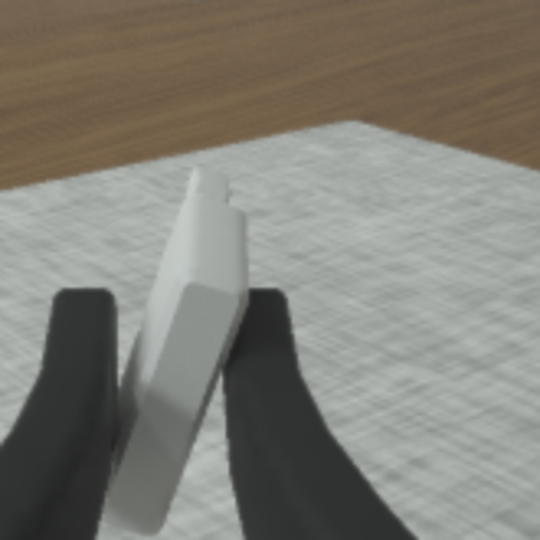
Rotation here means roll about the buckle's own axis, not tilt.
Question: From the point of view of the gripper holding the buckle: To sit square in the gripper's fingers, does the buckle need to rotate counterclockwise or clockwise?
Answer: Counterclockwise

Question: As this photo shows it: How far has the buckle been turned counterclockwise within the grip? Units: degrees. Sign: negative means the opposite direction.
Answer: -18
